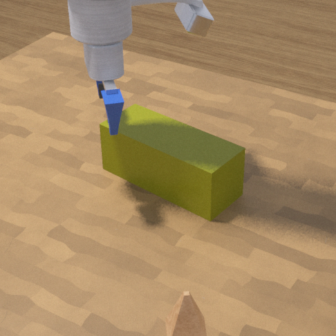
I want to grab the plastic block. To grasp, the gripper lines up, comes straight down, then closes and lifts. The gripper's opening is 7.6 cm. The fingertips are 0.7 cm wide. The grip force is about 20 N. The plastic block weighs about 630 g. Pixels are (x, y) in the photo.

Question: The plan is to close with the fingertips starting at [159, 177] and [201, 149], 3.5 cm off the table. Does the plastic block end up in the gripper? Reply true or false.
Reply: true
